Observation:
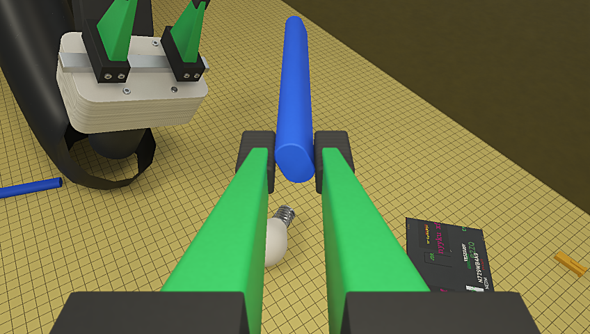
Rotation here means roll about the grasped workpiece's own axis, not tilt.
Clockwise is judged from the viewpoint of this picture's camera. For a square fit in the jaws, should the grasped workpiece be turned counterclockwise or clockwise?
Clockwise
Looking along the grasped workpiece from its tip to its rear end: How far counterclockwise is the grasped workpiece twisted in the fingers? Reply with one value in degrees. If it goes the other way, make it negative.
-24
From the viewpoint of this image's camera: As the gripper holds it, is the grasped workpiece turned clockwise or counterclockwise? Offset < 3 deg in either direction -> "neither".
Counterclockwise
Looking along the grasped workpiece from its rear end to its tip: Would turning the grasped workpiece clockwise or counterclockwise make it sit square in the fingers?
Clockwise
